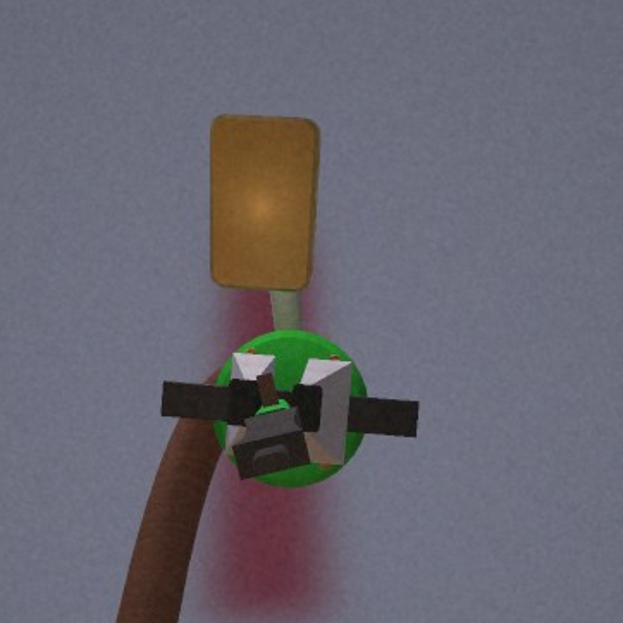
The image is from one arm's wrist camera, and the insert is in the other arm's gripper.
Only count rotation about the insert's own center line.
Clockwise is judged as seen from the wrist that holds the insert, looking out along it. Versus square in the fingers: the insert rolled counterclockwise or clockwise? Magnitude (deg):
18 degrees clockwise
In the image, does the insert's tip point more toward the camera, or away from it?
Toward
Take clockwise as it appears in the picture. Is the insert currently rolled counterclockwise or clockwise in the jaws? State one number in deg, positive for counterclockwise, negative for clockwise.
18
